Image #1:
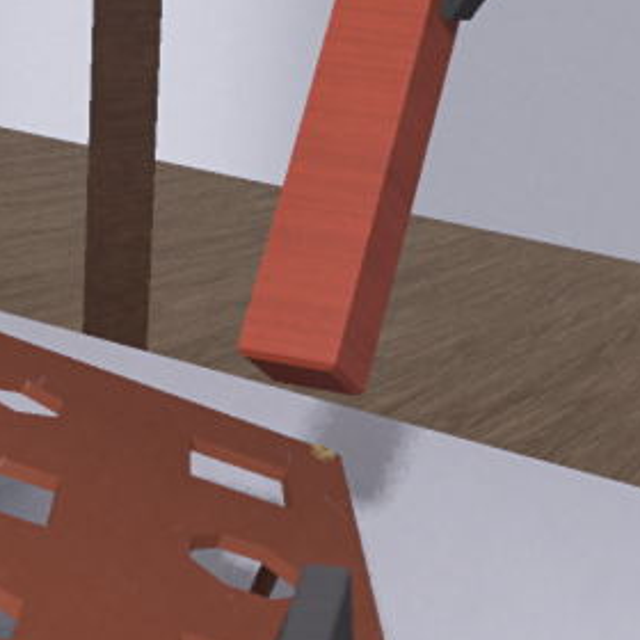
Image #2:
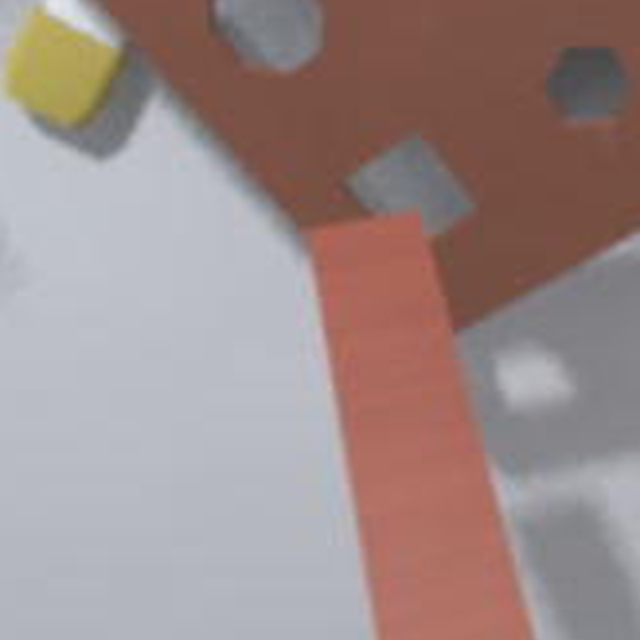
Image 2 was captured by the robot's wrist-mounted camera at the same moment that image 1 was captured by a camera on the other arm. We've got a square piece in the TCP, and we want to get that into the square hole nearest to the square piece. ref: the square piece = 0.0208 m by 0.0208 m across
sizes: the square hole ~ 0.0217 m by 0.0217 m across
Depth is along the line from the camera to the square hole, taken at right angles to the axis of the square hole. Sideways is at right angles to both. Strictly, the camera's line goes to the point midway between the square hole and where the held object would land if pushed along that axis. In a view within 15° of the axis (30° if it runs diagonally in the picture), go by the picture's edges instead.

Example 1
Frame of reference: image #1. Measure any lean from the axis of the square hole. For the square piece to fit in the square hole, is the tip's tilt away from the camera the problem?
No
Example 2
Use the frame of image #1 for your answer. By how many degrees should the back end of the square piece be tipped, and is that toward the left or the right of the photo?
8°, toward the right.
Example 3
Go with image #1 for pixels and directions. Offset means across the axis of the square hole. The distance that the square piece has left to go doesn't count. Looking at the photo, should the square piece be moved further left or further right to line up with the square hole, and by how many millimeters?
Further left, 3.4 mm
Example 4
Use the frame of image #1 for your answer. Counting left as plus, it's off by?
-3.4 mm
